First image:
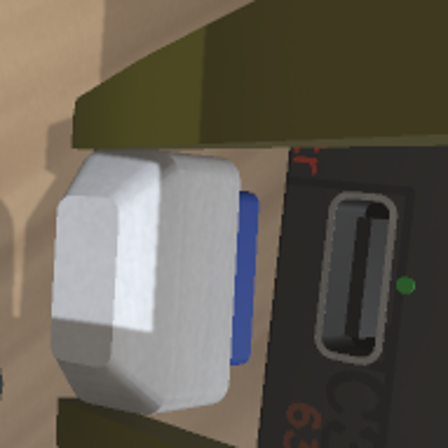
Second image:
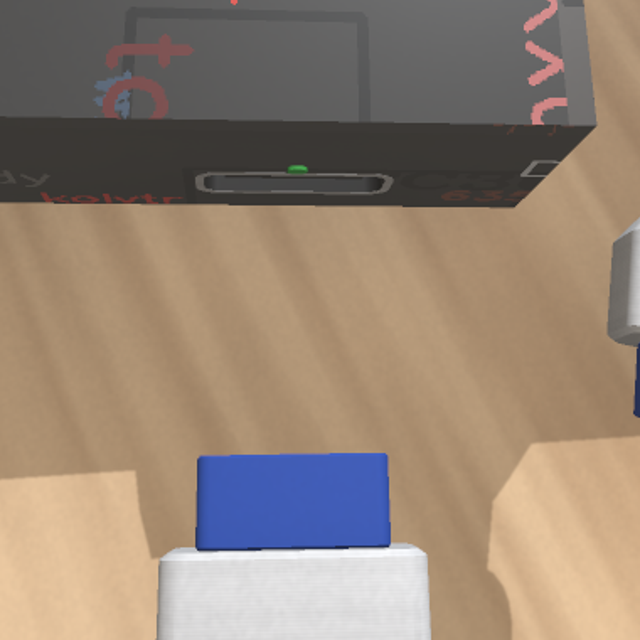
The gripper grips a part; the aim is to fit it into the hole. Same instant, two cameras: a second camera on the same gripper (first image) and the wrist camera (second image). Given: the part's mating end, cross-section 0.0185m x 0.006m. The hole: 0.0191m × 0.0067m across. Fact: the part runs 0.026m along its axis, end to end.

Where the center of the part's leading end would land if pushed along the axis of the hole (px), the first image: [342, 275]

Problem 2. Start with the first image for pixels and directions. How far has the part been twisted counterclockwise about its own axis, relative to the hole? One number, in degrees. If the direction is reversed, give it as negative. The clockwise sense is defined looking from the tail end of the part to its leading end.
3

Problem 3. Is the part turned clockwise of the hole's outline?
No.
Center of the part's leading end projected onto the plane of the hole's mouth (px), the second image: [293, 187]

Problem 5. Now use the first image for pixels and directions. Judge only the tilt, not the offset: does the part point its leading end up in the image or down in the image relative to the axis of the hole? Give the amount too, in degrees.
0°
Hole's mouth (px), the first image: [355, 277]
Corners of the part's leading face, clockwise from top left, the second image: [196, 455], [388, 452], [384, 453], [201, 456]
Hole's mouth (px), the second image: [294, 183]
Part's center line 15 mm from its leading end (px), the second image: [293, 626]
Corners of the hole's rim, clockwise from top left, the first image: [337, 197], [391, 202], [373, 360], [320, 349]
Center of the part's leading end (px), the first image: [230, 276]
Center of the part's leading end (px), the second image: [292, 454]
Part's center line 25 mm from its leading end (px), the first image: [90, 280]
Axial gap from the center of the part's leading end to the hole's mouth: 27.0 mm

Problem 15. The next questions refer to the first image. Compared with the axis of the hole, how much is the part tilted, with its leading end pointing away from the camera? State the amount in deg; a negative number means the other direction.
0

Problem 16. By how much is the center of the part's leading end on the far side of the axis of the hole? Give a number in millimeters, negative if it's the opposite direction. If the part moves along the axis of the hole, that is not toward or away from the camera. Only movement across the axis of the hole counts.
1.6

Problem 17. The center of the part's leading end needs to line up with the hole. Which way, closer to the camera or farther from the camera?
Closer
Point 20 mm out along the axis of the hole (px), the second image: [293, 379]
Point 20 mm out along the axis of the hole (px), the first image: [275, 278]

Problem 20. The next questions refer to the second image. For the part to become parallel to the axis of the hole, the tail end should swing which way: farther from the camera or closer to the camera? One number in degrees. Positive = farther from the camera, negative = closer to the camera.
0

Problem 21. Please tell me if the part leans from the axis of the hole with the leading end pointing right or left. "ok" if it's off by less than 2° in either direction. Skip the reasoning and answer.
ok
